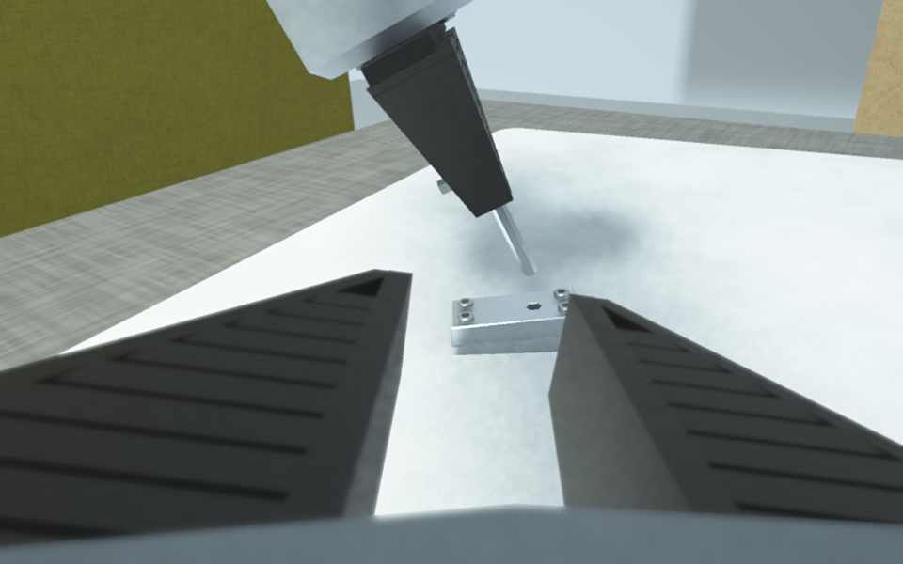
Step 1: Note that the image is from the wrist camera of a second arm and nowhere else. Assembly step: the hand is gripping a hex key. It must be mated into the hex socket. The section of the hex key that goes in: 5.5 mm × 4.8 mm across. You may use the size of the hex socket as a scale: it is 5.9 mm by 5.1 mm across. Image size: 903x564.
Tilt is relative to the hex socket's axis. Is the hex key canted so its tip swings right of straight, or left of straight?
Right
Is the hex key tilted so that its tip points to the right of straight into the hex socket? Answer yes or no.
yes
